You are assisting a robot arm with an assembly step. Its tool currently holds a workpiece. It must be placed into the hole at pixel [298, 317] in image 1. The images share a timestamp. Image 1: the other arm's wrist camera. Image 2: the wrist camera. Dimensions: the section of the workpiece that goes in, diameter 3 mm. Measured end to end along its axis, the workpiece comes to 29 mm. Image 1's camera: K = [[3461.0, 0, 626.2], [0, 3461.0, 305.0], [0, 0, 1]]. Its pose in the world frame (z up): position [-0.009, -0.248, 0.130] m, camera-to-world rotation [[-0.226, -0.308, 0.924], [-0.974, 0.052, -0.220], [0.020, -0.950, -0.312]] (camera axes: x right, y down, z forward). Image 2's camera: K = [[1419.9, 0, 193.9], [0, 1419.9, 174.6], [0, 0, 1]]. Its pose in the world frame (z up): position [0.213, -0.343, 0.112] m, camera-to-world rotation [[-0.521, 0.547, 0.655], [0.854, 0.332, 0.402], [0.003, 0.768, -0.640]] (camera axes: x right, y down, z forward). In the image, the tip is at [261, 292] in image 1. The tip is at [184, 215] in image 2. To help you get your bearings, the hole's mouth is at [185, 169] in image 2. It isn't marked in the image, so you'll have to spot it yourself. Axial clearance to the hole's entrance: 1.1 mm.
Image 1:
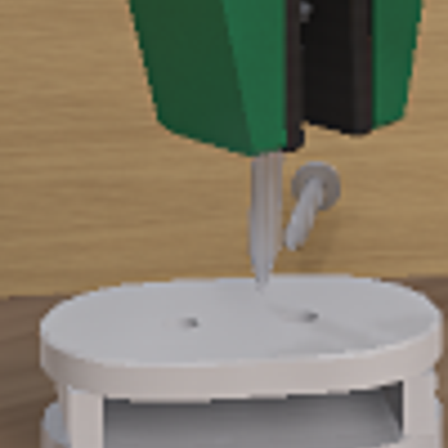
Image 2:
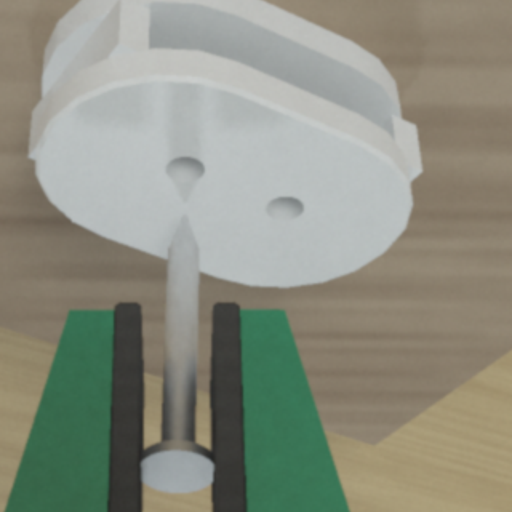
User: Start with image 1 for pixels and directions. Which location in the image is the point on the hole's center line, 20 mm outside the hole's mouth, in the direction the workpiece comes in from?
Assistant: [296, 112]
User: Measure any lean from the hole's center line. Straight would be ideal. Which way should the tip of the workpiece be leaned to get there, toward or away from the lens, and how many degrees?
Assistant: Toward the lens, 2°
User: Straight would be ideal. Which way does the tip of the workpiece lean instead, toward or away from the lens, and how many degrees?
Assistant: Away from the lens, 2°
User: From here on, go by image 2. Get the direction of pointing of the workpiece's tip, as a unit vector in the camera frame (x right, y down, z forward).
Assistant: [0.02, -0.72, 0.69]
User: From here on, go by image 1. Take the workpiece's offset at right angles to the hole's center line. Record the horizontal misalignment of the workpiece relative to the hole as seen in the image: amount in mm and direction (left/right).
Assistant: 3 mm left
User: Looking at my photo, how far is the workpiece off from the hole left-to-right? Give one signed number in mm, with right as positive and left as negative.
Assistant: -3 mm
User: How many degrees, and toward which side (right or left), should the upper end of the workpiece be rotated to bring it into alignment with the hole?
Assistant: 3° to the left
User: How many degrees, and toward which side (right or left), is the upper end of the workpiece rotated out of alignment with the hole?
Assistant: 3° to the right
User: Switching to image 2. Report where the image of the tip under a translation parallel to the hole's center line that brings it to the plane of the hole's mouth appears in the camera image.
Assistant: [184, 207]
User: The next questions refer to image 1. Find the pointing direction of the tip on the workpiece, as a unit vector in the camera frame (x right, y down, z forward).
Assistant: [-0.08, 0.94, 0.34]
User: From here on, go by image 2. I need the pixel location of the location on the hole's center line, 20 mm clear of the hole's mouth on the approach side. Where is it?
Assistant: [184, 350]
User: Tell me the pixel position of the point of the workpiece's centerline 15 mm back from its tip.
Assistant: [181, 340]
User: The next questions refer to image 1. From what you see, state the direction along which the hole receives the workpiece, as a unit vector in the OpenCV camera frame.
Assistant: [-0.02, 0.95, 0.31]
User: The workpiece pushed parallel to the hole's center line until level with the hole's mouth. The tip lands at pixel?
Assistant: [261, 302]
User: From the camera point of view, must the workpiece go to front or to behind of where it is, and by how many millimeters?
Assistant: To front, 4 mm
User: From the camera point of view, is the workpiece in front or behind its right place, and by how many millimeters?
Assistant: Behind, 4 mm
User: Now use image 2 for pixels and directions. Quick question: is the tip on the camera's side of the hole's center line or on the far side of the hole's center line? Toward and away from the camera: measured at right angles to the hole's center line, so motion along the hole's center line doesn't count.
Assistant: Far side
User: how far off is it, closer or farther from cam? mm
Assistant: farther, 6 mm
